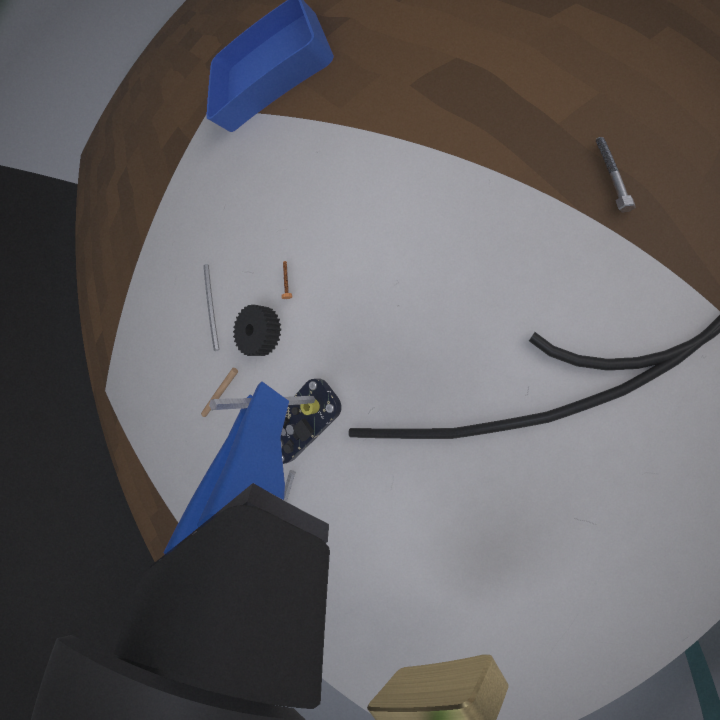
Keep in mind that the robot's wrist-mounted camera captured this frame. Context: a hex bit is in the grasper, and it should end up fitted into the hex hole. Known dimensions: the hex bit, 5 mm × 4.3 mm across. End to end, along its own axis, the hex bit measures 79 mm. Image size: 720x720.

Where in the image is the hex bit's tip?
[312, 399]
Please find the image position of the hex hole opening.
[306, 407]
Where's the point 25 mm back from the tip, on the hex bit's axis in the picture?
[288, 401]
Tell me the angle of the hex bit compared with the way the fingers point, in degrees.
40
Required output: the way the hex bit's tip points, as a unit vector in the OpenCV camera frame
[0.37, 0.07, 0.92]
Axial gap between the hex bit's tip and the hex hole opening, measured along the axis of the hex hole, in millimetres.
0 mm
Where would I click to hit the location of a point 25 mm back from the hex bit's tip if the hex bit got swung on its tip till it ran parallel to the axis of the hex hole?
[284, 404]
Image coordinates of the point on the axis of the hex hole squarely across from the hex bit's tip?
[306, 407]
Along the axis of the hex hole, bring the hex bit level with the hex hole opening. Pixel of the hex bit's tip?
[312, 399]
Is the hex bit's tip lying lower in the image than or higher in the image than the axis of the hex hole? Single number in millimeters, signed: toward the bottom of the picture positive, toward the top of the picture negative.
-4
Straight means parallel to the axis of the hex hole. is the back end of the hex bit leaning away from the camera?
no
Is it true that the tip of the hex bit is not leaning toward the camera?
Yes
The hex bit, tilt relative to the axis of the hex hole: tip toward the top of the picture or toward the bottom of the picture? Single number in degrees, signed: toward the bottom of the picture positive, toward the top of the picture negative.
3
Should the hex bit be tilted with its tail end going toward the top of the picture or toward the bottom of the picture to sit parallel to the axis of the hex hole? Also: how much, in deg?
3° down
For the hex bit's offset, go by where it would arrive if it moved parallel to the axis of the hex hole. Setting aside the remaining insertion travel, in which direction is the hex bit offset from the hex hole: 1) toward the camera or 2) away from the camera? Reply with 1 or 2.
1
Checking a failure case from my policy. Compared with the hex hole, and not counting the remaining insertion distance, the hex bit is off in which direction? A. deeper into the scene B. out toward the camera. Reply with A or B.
B
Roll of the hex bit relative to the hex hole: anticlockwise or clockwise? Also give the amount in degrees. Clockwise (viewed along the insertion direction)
Unclear from this view: probably between 35° clockwise and 1° anticlockwise. I'd look again from closer, or from another side.
